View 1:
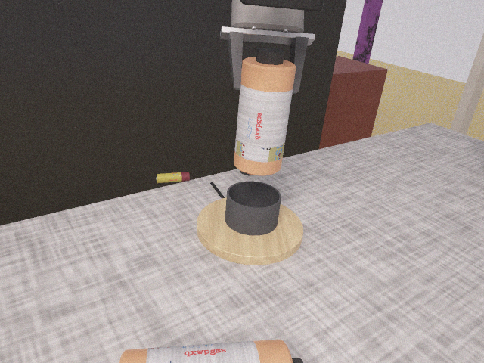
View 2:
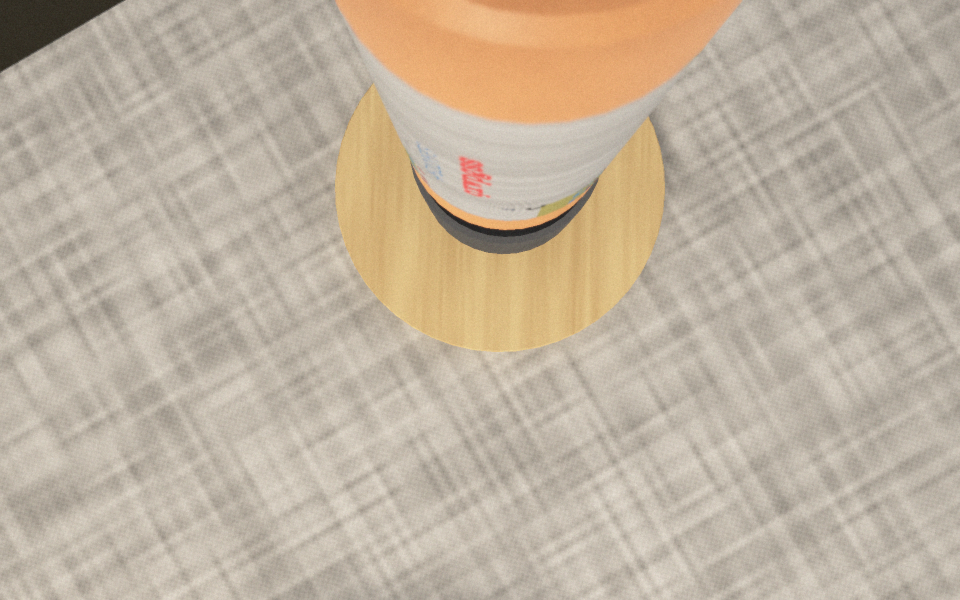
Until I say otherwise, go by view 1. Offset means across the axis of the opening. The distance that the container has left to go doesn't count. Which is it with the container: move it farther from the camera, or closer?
Move it farther from the camera, 7.5 mm.
